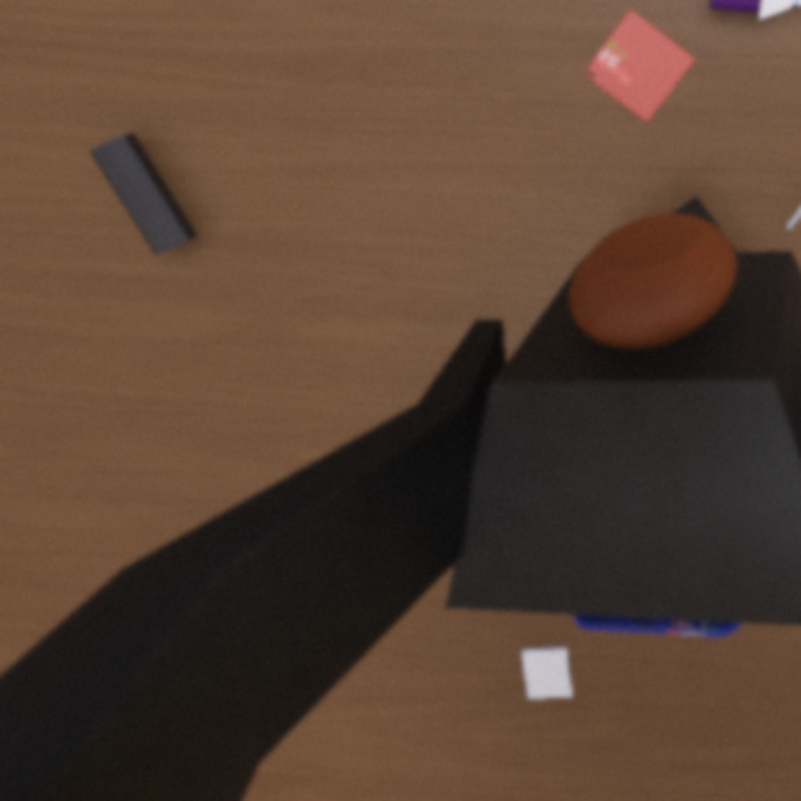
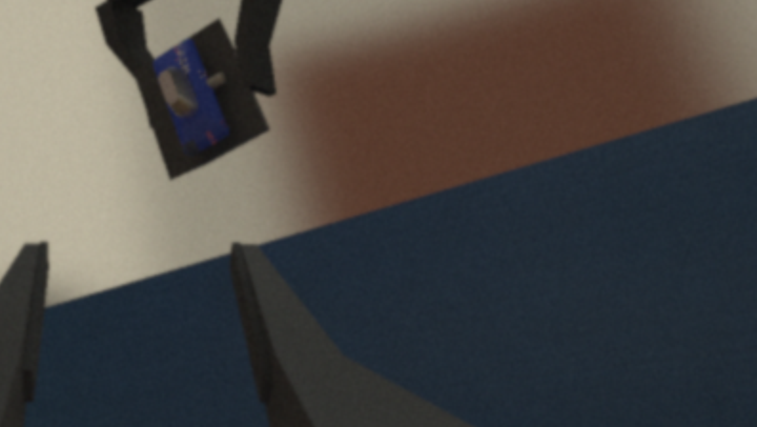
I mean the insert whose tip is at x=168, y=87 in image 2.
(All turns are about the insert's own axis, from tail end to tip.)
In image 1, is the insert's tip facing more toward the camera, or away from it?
Away
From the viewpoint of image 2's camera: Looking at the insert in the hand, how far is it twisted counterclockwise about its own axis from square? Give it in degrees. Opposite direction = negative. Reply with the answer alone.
10
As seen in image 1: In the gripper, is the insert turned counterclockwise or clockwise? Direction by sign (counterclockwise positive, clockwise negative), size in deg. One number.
-10
